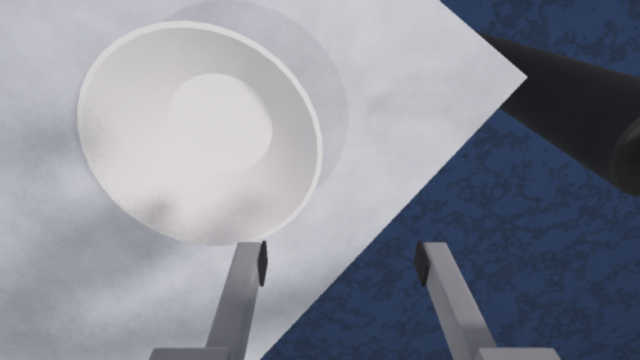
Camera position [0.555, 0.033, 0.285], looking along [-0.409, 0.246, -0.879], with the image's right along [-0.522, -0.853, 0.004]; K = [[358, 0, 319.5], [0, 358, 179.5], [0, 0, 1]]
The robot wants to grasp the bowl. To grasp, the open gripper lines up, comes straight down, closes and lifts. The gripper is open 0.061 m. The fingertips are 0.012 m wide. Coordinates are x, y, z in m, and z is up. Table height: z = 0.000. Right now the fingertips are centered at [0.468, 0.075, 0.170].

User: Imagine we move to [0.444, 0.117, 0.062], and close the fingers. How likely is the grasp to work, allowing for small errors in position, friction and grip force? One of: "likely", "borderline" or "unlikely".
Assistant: unlikely

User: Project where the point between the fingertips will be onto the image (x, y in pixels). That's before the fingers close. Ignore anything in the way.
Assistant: [300, 200]

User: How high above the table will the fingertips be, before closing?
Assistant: 0.062 m
